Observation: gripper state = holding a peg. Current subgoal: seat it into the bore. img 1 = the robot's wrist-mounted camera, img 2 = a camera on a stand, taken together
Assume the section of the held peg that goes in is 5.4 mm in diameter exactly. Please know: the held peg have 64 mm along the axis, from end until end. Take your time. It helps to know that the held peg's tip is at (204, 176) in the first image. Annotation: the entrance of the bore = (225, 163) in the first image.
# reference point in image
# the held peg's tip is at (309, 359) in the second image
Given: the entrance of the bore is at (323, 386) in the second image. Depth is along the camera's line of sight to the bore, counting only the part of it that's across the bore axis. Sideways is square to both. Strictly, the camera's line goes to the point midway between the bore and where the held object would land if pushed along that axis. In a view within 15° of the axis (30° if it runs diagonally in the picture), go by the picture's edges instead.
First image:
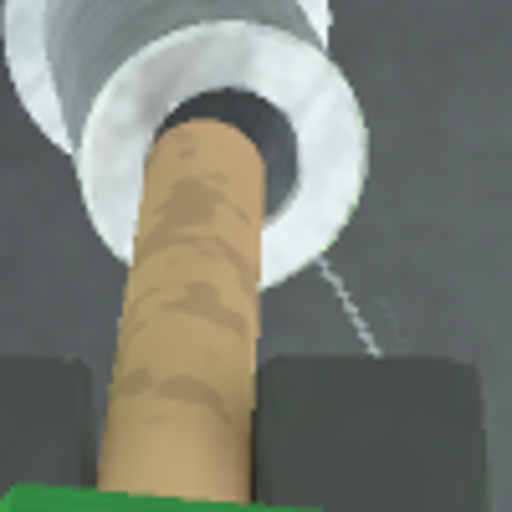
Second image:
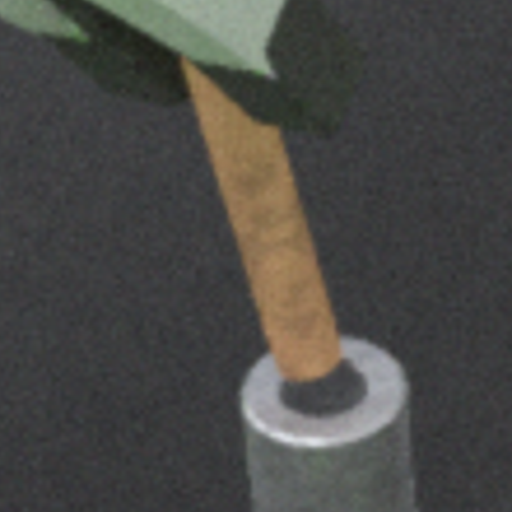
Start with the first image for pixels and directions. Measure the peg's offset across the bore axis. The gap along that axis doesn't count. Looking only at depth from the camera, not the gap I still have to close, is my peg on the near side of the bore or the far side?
It's on the near side.
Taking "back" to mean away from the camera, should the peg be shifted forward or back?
back
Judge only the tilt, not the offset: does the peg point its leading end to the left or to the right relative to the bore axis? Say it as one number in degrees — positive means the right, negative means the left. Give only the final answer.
10
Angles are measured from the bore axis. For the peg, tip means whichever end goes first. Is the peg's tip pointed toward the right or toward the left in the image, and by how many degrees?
Toward the right, 10°
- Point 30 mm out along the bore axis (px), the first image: (343, 443)
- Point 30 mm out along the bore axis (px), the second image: (294, 74)
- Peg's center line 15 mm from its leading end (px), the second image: (263, 205)
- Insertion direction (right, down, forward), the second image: [0.02, 0.79, 0.61]
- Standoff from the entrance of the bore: 2.2 mm
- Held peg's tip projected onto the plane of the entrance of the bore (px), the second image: (311, 380)
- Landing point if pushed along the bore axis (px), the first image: (197, 160)
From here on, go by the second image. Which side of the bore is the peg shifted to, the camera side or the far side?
The far side, 0.9 mm.
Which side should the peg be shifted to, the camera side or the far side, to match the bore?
The camera side, 0.9 mm.
